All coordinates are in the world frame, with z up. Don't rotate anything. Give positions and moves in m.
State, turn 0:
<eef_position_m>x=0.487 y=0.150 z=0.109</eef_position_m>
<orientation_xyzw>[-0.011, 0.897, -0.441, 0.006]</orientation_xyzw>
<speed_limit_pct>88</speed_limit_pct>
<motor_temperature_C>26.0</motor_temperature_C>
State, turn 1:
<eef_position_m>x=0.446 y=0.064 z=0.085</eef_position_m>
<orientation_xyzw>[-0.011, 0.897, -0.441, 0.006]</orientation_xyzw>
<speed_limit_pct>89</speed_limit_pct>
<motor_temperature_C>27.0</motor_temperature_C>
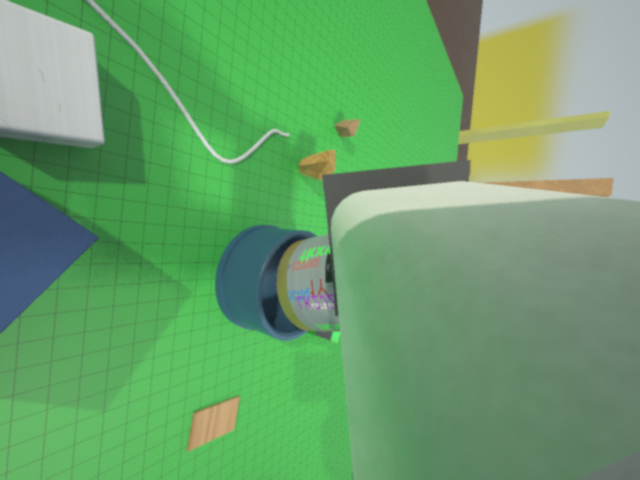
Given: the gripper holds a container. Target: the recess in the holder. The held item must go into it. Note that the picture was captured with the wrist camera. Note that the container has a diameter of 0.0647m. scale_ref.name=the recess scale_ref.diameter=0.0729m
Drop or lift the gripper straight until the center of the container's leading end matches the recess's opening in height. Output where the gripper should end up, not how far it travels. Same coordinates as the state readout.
x=0.446 y=0.064 z=0.075
